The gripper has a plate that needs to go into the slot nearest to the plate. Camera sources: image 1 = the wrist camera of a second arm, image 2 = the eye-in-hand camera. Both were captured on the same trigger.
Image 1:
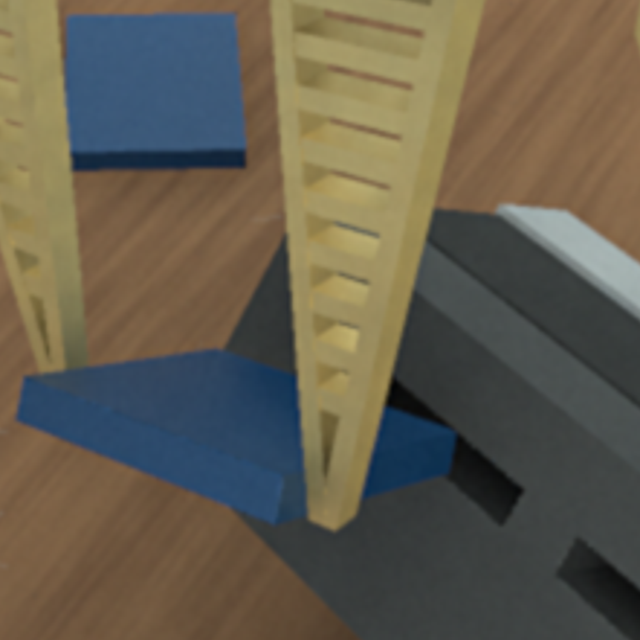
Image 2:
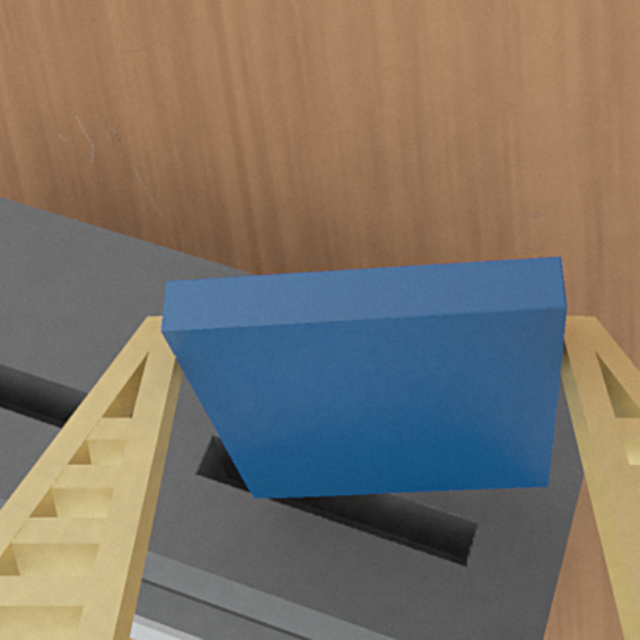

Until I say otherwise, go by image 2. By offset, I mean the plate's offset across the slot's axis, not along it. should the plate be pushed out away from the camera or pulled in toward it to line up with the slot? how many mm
pulled in toward the camera, 1.8 mm

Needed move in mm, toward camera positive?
1.8 mm

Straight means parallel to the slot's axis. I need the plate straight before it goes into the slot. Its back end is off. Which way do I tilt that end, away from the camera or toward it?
Toward the camera.

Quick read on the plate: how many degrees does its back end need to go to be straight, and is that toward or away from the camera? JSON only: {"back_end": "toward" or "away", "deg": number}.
{"back_end": "toward", "deg": 2}

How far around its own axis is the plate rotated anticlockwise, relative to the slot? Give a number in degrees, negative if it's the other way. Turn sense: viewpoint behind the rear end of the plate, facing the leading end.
19

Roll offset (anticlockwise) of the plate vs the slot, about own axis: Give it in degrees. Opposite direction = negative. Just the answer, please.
19

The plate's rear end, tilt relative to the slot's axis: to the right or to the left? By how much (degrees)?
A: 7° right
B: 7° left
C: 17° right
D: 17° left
B

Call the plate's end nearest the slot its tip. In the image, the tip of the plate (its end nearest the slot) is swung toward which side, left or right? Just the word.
right

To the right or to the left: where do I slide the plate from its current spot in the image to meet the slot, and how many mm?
To the left, 9.9 mm

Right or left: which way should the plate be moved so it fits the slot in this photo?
left
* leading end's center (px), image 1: (328, 408)
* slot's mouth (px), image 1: (407, 417)
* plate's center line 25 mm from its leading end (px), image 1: (249, 424)
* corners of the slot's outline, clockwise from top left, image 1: (321, 315), (523, 489), (501, 527), (302, 351)
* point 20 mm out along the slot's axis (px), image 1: (337, 420)
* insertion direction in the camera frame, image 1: [0.66, 0.16, 0.74]
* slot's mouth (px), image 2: (335, 498)
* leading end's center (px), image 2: (398, 472)
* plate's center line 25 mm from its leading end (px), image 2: (383, 403)
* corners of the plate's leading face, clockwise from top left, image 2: (256, 458), (544, 446), (548, 487), (254, 499)
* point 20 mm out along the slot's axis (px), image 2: (333, 454)
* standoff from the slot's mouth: 8.1 mm
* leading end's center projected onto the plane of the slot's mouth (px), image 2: (396, 489)
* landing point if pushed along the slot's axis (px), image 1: (356, 406)

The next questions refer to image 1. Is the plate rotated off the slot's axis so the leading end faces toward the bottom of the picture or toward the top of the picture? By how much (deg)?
5° up
